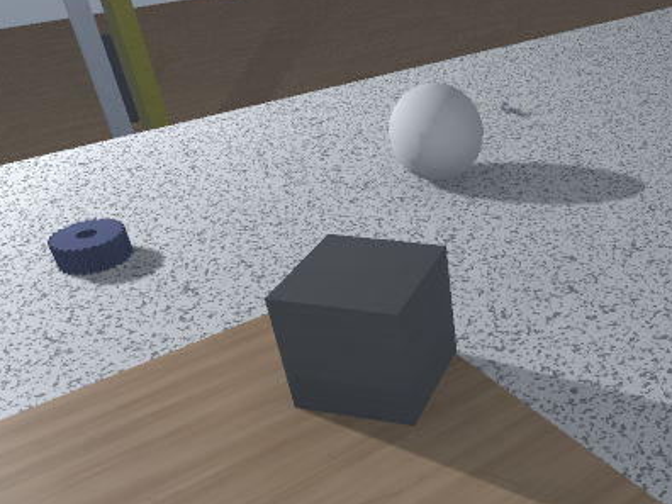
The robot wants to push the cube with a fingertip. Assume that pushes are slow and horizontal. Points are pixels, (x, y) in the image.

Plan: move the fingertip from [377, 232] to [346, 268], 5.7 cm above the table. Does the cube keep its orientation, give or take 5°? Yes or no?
No
